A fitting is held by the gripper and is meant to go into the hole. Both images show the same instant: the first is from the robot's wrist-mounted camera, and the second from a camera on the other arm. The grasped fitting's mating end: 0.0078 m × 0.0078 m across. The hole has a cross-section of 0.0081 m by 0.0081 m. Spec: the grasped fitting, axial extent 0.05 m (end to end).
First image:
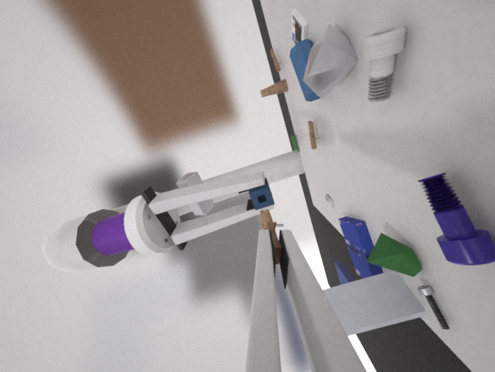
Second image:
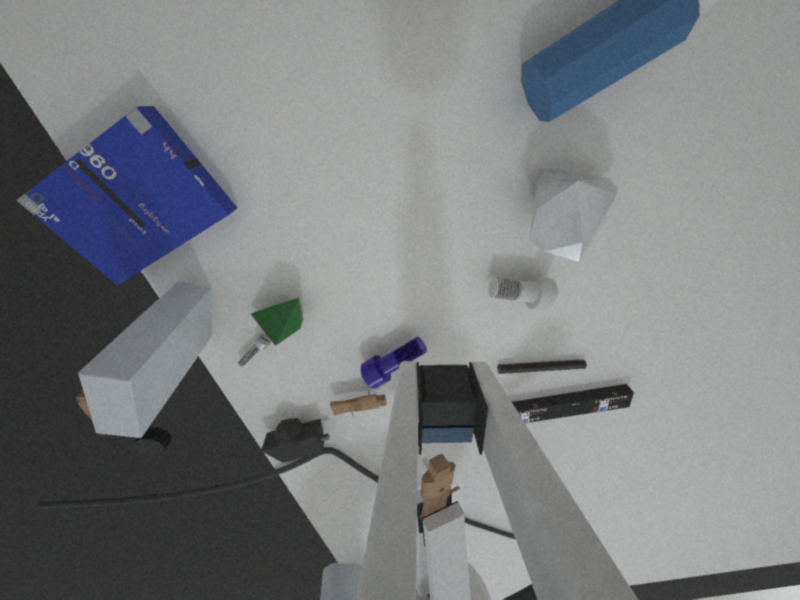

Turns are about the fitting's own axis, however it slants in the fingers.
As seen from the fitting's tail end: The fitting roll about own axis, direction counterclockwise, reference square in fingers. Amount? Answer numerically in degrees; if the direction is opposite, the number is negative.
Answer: -6

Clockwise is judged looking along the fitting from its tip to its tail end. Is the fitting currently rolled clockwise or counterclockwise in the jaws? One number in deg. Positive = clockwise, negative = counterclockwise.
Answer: -6

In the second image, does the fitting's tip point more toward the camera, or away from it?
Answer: Toward
